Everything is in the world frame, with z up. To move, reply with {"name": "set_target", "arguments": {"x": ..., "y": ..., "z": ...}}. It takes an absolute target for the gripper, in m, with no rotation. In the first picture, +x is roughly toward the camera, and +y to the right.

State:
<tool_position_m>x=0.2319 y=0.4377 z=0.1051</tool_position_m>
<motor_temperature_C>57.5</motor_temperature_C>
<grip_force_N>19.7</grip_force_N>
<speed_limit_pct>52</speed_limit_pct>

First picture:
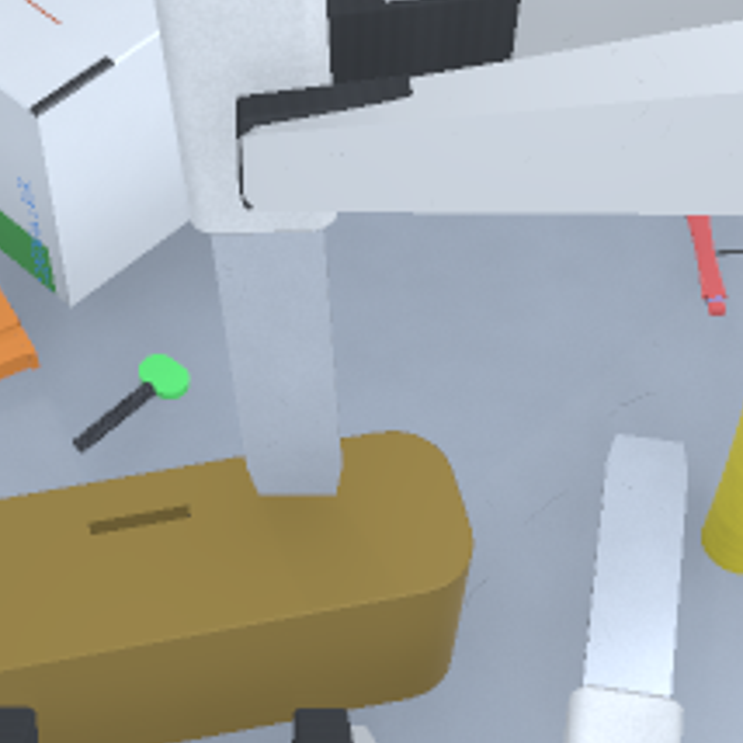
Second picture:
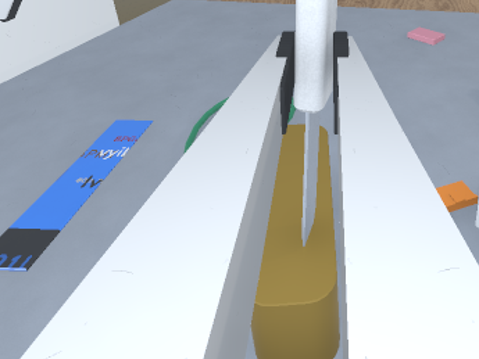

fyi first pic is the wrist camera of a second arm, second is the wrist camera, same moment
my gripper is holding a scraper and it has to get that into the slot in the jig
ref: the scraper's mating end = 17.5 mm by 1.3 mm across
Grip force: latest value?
19.7 N

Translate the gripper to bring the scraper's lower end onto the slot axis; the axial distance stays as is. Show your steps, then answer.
Now at x=0.2319 y=0.4377 z=0.1051
Move by x=0.0021 y=-0.0301 z=0.0000
x: 0.2319 + 0.0021 = 0.2340
y: 0.4377 - 0.0301 = 0.4076
z: 0.1051 + 0.0000 = 0.1051
Answer: {"name": "set_target", "arguments": {"x": 0.2340, "y": 0.4076, "z": 0.1051}}
